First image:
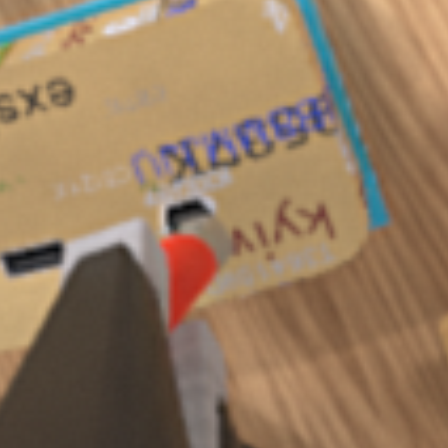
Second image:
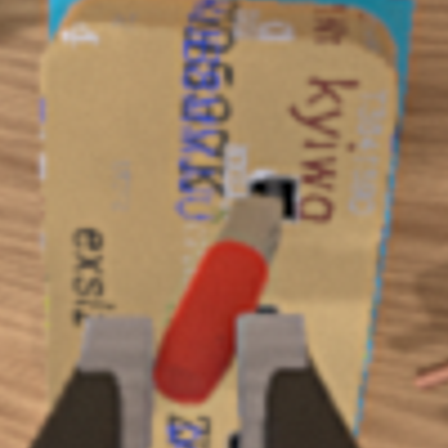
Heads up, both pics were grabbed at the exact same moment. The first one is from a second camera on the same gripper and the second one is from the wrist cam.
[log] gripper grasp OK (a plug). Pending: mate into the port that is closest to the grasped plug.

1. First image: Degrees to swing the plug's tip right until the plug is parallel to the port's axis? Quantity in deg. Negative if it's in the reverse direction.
-13.2
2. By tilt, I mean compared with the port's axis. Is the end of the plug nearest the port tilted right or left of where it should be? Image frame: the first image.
right
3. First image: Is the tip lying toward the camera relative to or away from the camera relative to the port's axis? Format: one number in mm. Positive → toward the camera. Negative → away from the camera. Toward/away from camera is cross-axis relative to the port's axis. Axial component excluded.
3
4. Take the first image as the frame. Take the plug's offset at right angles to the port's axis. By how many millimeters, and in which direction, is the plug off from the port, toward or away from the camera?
3 mm toward the camera
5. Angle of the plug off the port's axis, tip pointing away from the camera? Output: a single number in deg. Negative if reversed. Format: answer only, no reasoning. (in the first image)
5.9
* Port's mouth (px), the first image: (189, 219)
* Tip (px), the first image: (206, 236)
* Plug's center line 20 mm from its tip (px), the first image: (169, 279)
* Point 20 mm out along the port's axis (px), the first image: (178, 274)
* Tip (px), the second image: (260, 213)
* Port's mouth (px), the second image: (272, 198)
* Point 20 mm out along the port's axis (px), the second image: (263, 268)
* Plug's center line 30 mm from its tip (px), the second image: (197, 349)
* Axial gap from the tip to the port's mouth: 12 mm
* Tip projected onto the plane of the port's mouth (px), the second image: (265, 174)
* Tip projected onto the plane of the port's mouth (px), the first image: (211, 206)
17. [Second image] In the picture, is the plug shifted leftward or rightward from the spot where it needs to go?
It's shifted leftward.
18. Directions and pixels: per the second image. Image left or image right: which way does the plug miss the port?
Image left
